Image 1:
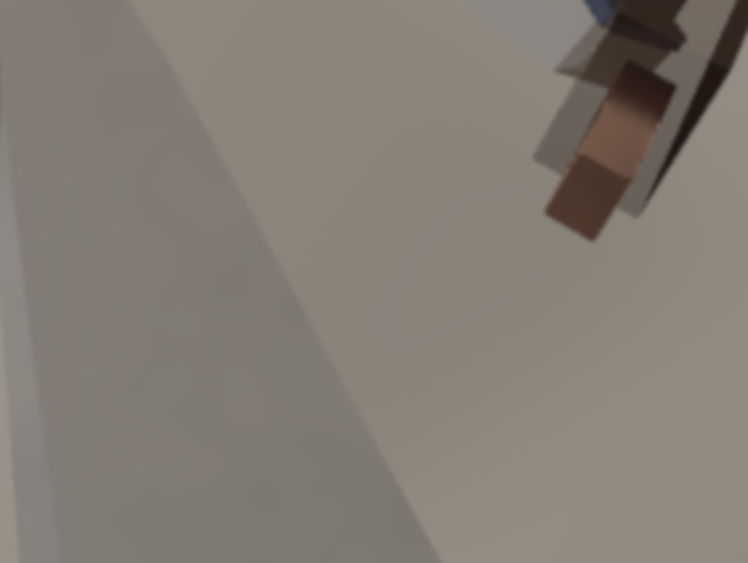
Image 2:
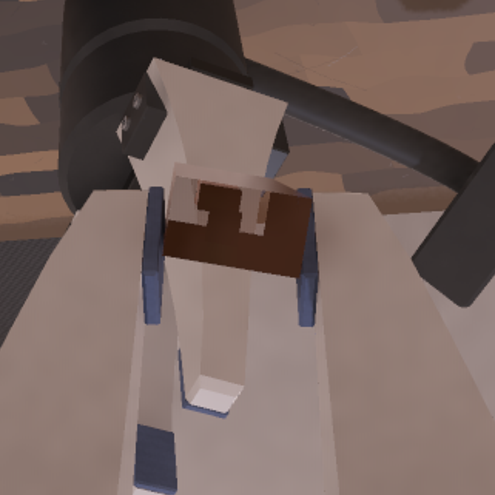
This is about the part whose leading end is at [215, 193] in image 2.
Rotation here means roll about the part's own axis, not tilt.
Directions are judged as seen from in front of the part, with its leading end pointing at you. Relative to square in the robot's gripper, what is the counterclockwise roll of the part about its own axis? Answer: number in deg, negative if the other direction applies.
+9
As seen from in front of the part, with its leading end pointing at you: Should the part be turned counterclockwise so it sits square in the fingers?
No
